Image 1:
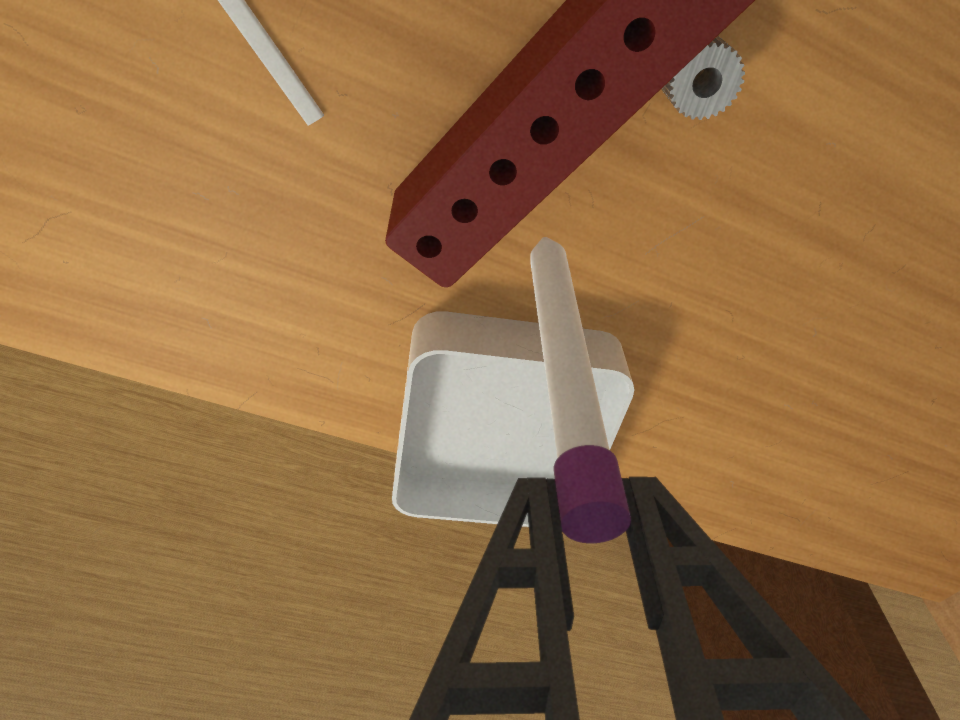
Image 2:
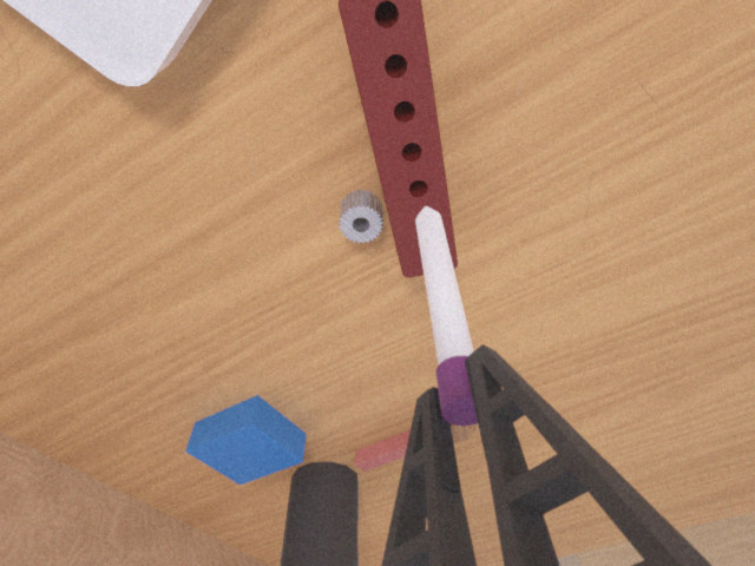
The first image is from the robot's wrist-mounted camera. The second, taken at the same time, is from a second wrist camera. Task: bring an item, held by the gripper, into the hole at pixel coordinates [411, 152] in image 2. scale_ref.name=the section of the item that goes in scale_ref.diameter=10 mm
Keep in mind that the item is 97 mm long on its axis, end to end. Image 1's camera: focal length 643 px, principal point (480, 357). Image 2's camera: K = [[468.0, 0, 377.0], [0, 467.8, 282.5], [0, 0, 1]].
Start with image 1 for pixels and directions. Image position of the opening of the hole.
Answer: (544, 130)
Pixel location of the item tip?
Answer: (545, 240)
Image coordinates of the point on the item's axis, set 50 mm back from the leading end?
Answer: (564, 350)
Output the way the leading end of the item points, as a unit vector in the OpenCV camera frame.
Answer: [-0.01, -0.64, 0.77]
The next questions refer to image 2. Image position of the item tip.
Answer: (426, 209)
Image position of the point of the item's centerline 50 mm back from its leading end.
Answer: (442, 287)
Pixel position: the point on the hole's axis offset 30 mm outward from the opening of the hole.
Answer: (416, 178)
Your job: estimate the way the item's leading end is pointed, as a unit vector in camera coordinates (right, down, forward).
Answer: [-0.02, -0.63, 0.78]
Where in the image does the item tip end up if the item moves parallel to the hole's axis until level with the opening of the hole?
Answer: (412, 137)
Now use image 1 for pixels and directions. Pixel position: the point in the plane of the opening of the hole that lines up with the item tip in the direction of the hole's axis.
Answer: (526, 143)
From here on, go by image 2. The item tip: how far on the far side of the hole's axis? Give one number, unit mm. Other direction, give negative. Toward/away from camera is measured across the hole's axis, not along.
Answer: -8.1
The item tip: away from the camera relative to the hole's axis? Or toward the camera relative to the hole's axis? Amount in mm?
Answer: toward, 8.1 mm
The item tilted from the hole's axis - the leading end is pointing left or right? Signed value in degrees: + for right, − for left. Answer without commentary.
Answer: 0
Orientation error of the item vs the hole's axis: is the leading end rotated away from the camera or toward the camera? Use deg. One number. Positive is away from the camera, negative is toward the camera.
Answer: 0
